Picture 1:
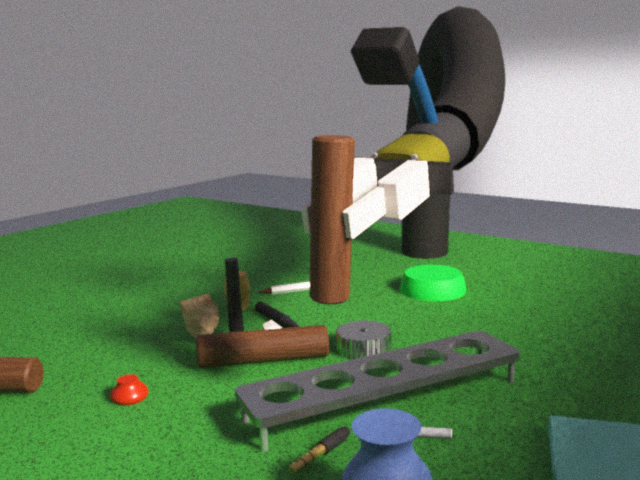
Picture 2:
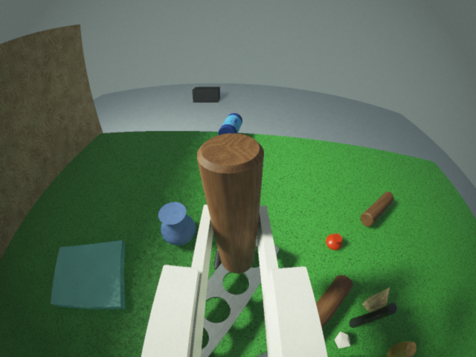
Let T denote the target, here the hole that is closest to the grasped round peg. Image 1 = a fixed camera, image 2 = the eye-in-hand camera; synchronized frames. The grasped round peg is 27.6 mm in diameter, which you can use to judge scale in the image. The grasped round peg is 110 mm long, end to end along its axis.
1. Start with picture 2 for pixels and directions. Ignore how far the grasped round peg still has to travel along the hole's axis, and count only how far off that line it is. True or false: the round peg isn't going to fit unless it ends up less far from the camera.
True
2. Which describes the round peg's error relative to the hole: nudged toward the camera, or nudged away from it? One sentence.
It's nudged away from the camera.
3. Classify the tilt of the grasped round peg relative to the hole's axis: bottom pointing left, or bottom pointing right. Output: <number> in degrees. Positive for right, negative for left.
2.7
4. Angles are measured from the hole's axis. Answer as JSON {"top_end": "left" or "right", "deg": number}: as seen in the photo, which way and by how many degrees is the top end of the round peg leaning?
{"top_end": "left", "deg": 2.7}
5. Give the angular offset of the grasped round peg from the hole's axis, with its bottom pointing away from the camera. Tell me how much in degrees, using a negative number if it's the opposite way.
1.6
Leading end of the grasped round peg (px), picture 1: (329, 298)
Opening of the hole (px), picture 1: (333, 379)
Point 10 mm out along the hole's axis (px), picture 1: (333, 366)
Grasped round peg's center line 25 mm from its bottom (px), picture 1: (330, 263)
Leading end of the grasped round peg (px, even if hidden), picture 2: (237, 259)
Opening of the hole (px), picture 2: (236, 282)
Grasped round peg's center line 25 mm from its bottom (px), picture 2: (236, 246)
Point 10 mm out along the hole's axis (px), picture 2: (236, 279)
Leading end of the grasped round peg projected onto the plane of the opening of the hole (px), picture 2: (236, 280)
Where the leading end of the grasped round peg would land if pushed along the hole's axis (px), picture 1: (331, 380)
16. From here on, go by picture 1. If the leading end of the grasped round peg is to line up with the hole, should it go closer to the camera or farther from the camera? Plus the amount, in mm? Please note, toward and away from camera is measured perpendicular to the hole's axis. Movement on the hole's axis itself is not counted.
1.2 mm farther
